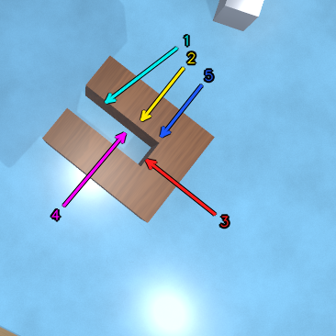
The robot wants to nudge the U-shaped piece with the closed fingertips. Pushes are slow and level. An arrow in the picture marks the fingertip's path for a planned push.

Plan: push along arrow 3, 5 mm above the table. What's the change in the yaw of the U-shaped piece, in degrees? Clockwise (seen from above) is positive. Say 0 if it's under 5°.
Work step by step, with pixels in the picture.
The push goes from [214, 214] to [147, 160].
In the picture, it goes mostly left.
The center of mass is at [129, 143].
The push's line passes through the center of mass.
Pushing left, through the center of mass, slides it with almost no turn.
Answer: 0
